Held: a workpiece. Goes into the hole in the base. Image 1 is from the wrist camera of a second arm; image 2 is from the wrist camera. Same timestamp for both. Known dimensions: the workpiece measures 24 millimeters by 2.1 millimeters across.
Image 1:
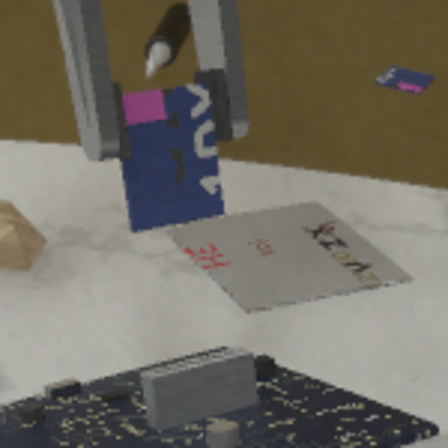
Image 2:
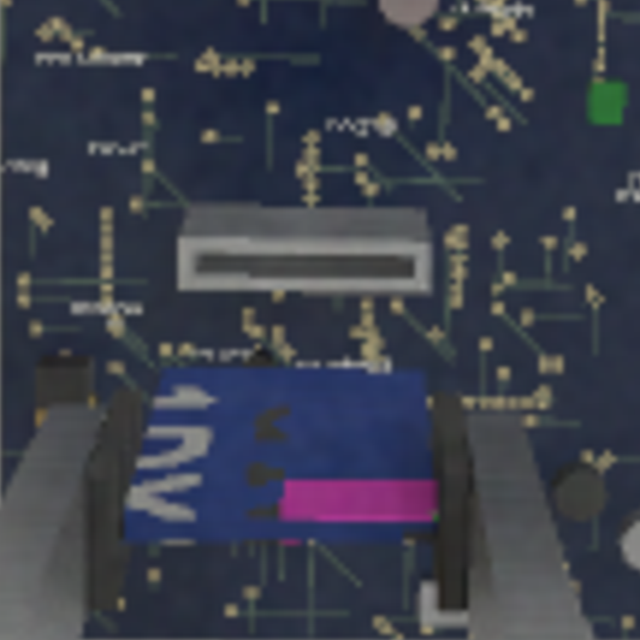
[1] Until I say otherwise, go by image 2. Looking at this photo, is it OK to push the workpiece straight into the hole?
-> Yes. It's lined up and straight, so guide it straight in.
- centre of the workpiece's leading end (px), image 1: [178, 223]
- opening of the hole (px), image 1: [197, 360]
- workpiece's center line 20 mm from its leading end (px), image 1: [166, 139]
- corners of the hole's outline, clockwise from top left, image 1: [149, 371], [237, 348], [243, 350], [154, 373]
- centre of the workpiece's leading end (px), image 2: [294, 377]
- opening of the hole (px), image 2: [304, 266]
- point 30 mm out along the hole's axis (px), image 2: [295, 362]
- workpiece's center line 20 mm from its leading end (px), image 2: [286, 465]
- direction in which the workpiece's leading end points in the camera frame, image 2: [-0.06, -0.16, 0.98]
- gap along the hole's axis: 34 mm
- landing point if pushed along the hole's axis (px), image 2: [304, 266]
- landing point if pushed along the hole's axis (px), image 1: [197, 360]
